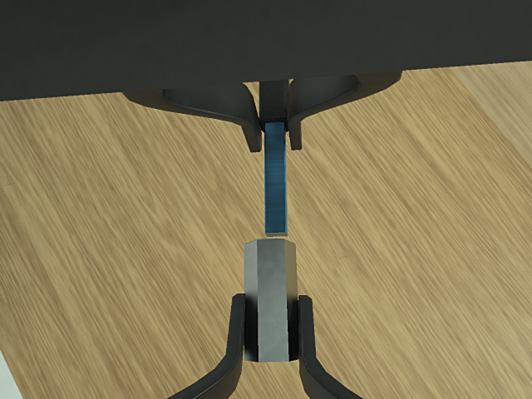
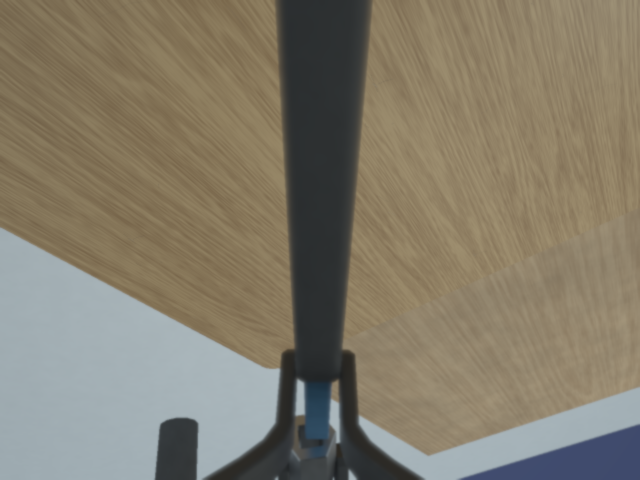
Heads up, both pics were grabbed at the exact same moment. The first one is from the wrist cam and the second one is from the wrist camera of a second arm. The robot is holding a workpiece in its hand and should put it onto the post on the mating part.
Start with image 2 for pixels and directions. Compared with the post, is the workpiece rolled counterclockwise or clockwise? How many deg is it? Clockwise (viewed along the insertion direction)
Clockwise, 9 degrees
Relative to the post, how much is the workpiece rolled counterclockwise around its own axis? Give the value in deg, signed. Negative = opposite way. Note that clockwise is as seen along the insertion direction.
-9
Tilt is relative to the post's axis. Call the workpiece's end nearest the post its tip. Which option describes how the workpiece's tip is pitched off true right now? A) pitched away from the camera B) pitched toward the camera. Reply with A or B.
A
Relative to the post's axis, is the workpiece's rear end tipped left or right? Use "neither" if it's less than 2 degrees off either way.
neither
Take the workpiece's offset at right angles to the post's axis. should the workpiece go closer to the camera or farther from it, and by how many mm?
farther from the camera, 1.2 mm
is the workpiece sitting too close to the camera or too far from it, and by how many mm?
too close to the camera, 1.2 mm
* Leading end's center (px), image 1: (269, 243)
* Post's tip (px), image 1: (276, 234)
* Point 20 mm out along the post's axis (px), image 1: (277, 305)
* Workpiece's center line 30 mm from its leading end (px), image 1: (272, 355)
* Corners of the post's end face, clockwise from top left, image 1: (264, 232), (286, 232), (288, 236), (267, 236)
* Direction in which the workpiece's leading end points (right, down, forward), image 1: [-0.02, -0.95, 0.32]
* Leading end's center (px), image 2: (310, 435)
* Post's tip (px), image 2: (317, 427)
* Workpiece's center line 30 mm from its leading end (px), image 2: (312, 475)
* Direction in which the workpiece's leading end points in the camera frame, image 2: [-0.01, -0.73, -0.68]
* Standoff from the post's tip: 2.7 mm
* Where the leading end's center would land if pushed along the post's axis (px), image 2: (310, 431)
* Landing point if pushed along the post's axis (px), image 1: (269, 234)
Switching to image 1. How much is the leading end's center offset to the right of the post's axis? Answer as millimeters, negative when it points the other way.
-2.0
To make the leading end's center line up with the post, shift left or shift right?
Right
